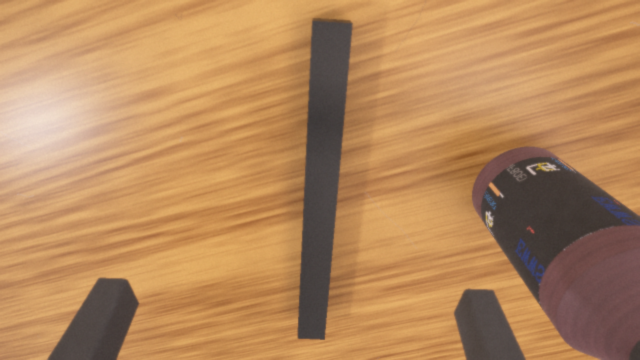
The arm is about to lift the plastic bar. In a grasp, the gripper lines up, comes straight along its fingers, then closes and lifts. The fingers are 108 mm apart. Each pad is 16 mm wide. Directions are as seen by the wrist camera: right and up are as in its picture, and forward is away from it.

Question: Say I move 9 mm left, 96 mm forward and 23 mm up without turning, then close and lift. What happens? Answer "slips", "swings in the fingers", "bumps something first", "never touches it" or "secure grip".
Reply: secure grip

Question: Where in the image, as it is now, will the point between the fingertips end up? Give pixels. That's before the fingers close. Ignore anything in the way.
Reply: (290, 207)

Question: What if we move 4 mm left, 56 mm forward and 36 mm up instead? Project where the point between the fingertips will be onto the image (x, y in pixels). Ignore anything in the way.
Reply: (295, 185)

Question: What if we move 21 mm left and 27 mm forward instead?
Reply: (247, 277)

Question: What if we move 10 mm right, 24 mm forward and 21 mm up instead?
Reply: (326, 227)

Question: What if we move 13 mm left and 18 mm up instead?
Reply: (258, 244)
